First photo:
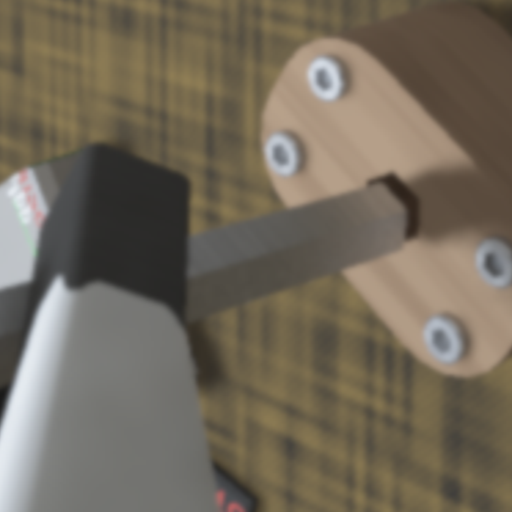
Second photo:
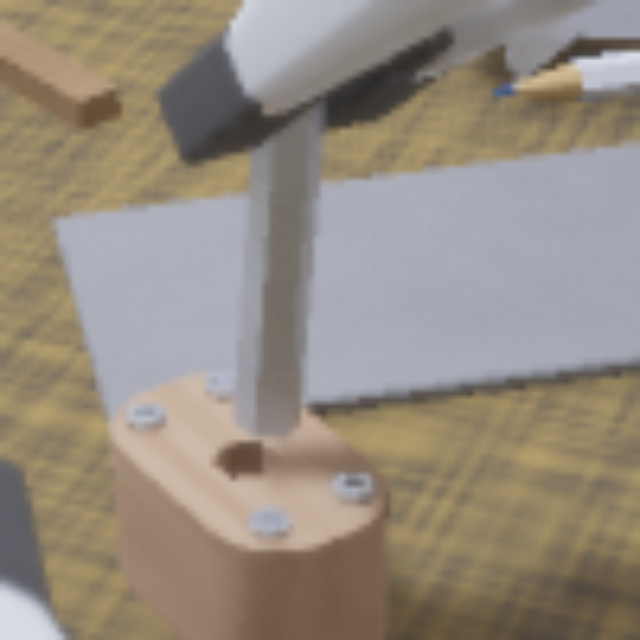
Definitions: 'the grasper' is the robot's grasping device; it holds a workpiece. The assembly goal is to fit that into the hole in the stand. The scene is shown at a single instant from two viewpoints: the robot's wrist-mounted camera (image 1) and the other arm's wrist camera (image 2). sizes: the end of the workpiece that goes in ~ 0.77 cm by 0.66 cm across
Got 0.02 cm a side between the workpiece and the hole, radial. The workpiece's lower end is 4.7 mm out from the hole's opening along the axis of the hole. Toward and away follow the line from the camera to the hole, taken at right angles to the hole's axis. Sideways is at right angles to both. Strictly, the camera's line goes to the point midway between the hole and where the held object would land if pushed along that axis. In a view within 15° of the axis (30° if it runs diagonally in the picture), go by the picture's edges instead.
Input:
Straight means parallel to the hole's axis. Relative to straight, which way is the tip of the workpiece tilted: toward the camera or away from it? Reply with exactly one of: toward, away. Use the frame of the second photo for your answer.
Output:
toward
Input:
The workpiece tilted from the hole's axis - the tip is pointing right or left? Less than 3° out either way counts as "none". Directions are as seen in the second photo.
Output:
left
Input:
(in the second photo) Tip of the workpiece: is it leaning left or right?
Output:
Left.
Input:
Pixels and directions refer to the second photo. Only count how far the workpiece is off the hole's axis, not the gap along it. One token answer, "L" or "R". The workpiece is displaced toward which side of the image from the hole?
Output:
R
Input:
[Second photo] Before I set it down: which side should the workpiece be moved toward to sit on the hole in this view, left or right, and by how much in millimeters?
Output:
Left, 2.4 millimeters
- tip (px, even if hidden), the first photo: [380, 220]
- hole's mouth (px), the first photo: [392, 209]
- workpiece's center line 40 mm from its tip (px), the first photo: [75, 314]
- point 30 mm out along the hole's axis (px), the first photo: [177, 307]
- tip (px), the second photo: [266, 427]
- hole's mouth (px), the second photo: [245, 460]
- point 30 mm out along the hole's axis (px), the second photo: [241, 234]
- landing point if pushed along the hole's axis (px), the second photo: [266, 460]
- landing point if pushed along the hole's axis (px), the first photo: [409, 206]
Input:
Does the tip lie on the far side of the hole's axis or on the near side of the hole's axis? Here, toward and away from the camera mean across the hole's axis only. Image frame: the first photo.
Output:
near side
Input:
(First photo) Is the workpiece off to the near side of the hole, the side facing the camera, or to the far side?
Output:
near
